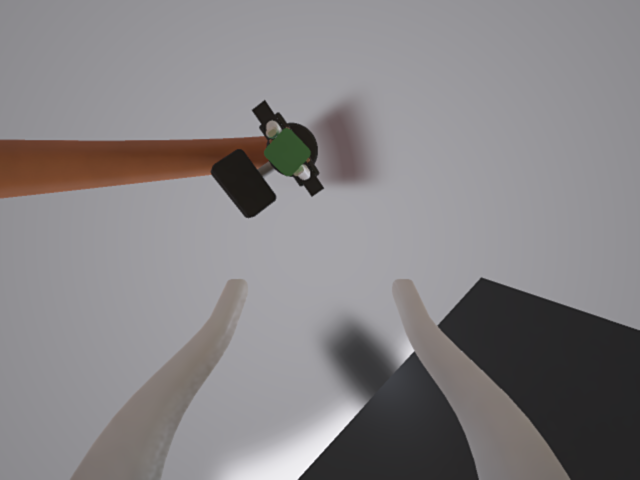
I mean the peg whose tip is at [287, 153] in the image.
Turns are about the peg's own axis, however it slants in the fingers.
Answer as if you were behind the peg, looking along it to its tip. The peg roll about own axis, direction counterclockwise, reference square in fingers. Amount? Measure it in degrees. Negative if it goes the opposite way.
-10.9
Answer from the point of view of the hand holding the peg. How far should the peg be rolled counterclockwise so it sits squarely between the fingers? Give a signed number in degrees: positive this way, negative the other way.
+10.9
